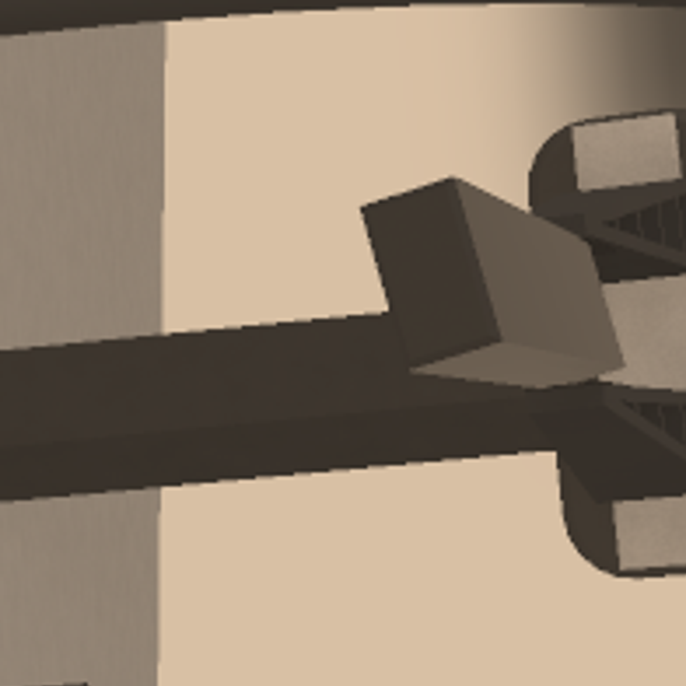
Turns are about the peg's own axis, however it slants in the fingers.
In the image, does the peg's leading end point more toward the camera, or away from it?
Toward
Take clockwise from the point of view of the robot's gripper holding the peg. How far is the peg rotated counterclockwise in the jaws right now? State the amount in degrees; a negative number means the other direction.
-11
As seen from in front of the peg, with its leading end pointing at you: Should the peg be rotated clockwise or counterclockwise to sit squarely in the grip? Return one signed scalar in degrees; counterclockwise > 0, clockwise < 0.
-11
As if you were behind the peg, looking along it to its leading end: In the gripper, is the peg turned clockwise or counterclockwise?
Clockwise
